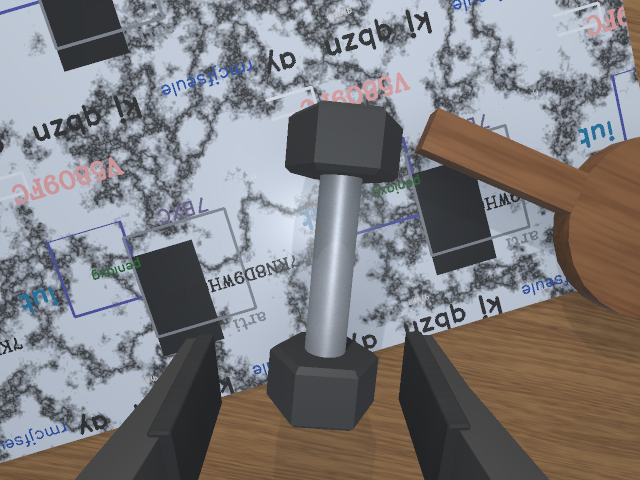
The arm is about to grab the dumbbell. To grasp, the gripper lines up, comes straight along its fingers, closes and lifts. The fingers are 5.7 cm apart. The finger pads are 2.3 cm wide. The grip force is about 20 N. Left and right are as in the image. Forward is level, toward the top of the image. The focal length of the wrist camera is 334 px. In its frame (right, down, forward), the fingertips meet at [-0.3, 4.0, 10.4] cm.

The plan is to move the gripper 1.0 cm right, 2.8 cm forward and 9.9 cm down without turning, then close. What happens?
It's held firmly, and lifts cleanly.

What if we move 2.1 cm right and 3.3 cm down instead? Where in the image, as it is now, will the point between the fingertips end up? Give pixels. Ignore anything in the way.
[360, 330]

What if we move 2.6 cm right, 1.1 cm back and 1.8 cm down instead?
[381, 373]

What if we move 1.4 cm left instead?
[264, 368]

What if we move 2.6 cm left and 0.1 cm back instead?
[228, 373]
